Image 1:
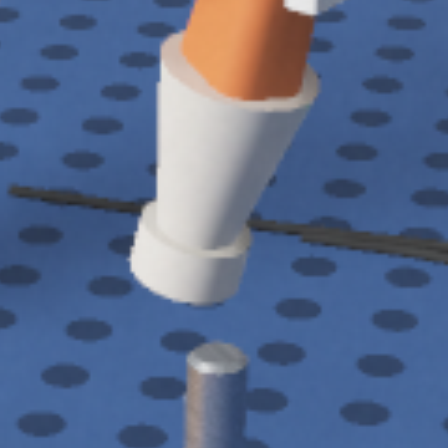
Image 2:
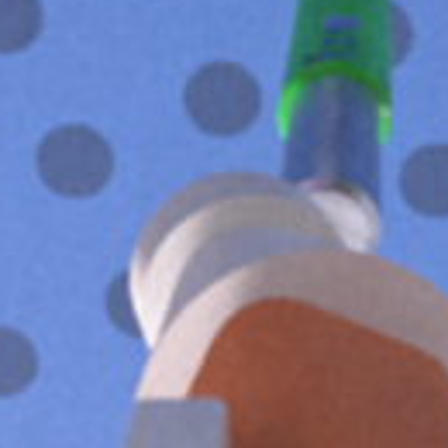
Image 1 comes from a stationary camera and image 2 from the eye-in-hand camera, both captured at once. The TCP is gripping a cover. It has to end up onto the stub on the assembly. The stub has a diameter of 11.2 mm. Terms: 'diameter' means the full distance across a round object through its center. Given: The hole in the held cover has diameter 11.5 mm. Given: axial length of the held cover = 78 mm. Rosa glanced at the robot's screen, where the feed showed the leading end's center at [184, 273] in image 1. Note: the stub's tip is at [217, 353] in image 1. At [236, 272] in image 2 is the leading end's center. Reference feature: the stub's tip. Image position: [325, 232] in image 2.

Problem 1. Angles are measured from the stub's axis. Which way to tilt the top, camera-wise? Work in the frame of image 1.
Away from the camera.
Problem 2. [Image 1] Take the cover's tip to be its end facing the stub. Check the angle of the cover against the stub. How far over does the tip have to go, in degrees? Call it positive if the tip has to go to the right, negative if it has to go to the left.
+12°
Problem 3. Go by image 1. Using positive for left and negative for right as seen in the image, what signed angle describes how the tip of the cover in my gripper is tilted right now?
12°
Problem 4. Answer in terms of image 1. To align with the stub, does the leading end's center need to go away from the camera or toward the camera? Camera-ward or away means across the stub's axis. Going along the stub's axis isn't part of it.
Toward
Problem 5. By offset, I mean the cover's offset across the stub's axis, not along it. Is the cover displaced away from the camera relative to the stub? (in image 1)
Yes
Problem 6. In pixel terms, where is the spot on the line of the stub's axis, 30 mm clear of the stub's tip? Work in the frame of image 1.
[223, 204]
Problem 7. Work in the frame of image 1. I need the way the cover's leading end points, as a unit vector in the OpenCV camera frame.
[-0.19, 0.81, 0.56]
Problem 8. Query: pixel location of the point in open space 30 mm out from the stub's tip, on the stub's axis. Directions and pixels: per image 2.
[317, 337]
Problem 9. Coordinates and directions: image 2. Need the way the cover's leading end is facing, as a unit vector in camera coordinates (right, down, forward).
[-0.21, -0.20, 0.96]
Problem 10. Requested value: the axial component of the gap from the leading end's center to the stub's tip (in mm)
14 mm
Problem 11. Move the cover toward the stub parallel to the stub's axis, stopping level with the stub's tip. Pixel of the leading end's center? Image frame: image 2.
[244, 229]
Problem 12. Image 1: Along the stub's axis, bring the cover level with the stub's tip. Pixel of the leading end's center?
[181, 339]
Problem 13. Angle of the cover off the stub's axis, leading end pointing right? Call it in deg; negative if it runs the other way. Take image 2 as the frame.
-12
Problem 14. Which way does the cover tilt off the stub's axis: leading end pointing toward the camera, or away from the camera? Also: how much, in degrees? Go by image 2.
Away, 4°
